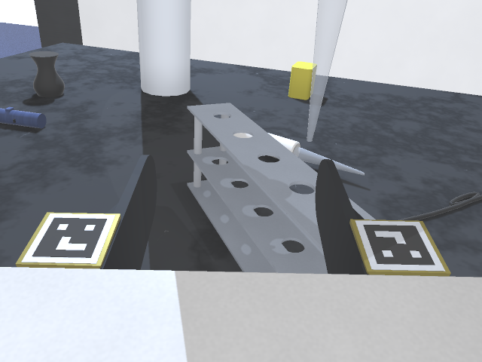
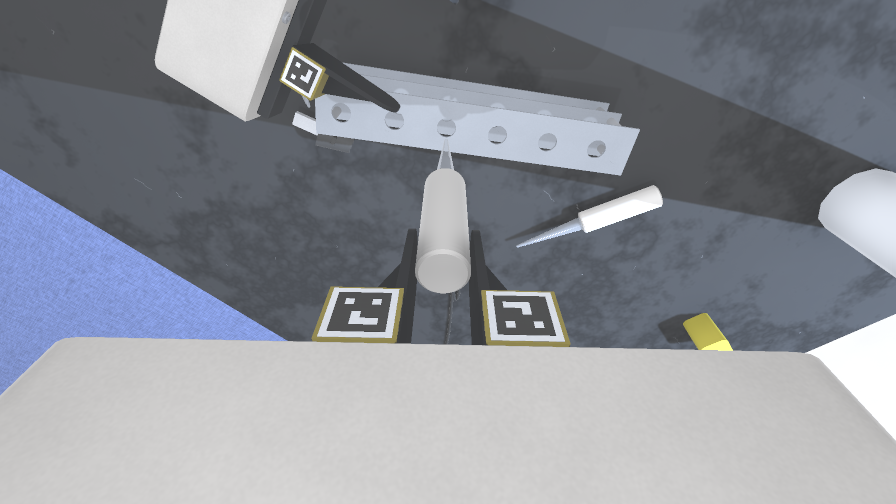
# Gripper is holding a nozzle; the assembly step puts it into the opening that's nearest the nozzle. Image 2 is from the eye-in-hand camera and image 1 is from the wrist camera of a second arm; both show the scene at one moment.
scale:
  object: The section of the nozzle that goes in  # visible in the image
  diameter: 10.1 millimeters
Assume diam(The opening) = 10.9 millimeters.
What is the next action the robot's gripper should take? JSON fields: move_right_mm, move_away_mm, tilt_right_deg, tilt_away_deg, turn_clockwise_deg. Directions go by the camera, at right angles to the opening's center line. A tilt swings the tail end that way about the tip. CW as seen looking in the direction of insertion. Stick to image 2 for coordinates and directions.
{"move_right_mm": 0.0, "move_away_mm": 0.1, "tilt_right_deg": 0, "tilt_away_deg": -1, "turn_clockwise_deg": 0}
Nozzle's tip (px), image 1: (309, 140)
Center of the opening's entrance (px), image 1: (302, 187)
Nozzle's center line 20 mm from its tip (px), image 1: (317, 90)
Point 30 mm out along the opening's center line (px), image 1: (312, 118)
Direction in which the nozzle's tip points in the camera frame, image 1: [-0.07, 0.88, 0.47]
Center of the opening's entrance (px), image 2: (446, 127)
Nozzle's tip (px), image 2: (446, 140)
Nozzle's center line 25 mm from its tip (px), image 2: (445, 159)
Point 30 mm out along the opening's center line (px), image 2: (446, 146)
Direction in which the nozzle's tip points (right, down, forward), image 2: [0.00, -0.58, 0.81]
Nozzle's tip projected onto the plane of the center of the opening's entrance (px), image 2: (446, 127)
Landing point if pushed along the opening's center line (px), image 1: (301, 187)
